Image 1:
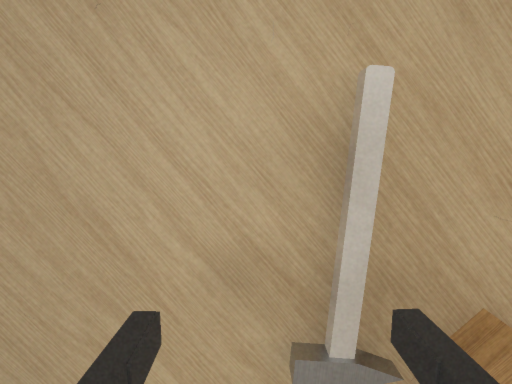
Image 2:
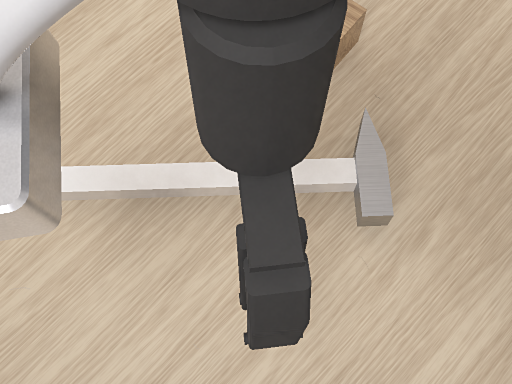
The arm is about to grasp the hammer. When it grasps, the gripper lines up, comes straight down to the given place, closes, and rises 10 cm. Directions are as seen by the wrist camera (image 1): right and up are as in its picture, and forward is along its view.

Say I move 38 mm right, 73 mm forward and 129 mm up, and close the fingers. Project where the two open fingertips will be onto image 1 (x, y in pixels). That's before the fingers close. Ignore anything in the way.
(253, 77) and (401, 77)

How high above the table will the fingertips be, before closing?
9 mm

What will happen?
It swings in the fingers, since they grip too far from its center of mass.
